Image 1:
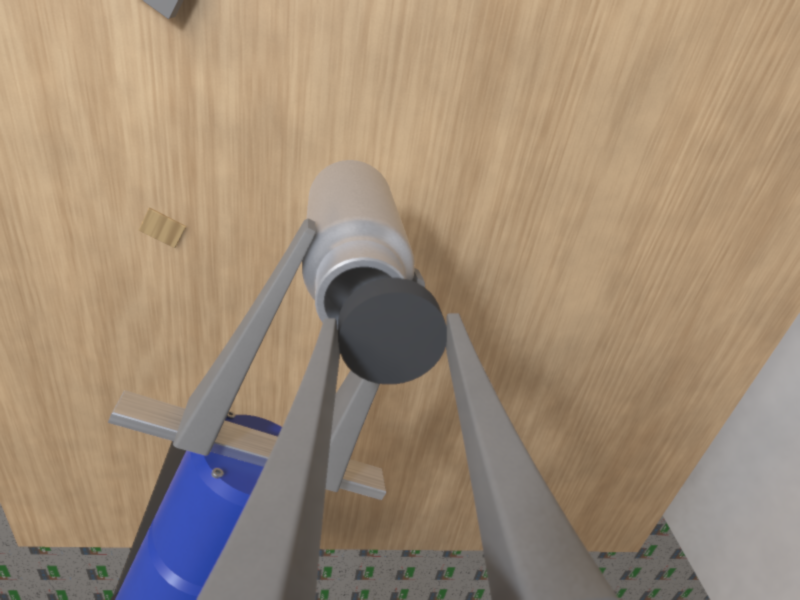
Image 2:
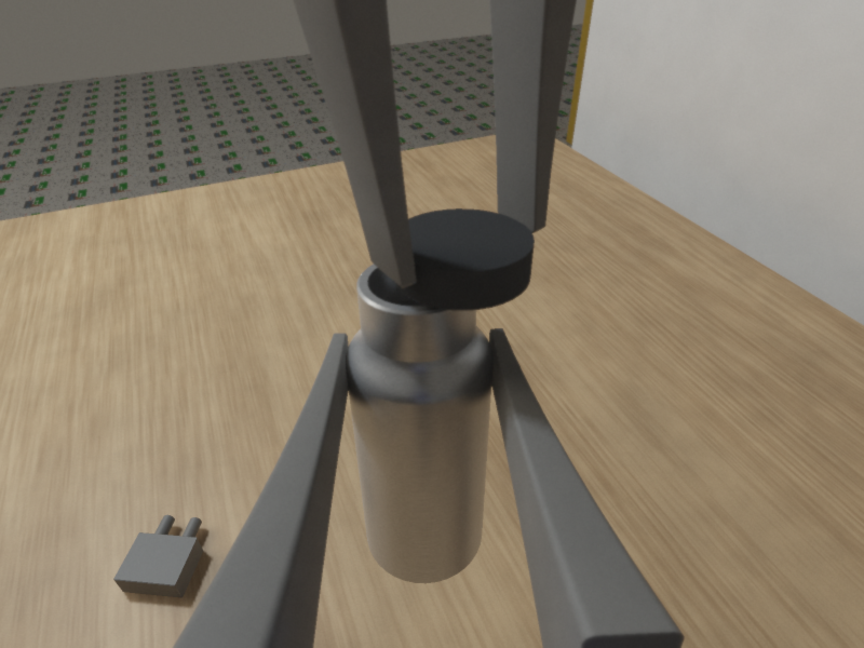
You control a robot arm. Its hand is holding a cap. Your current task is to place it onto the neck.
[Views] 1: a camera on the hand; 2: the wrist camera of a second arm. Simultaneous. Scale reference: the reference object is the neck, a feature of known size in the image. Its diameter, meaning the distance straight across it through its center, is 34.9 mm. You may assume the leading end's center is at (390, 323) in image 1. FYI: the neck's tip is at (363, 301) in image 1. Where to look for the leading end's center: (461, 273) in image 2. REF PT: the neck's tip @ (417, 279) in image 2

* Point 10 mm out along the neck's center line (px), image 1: (364, 315)
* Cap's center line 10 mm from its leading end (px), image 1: (393, 338)
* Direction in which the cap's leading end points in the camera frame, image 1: [-0.13, -0.48, 0.87]
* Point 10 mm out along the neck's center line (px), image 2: (416, 248)
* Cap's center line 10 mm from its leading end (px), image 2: (462, 241)
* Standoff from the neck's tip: 3.0 mm
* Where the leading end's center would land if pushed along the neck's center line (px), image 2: (461, 283)
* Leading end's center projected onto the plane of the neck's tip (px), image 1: (389, 319)
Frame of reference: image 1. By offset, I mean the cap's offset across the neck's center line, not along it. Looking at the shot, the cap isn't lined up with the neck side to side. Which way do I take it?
Left
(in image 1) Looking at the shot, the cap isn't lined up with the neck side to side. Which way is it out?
Right
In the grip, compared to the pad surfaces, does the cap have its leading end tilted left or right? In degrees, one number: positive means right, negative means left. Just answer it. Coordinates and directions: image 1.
-5
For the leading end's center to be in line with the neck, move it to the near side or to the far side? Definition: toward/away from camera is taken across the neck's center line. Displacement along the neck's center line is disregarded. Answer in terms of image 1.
Near side
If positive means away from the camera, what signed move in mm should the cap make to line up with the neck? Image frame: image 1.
-9.5 mm
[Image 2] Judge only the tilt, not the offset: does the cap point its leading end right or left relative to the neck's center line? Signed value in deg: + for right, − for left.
0
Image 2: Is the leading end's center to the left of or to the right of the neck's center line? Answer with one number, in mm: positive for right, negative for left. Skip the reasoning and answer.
+12.6
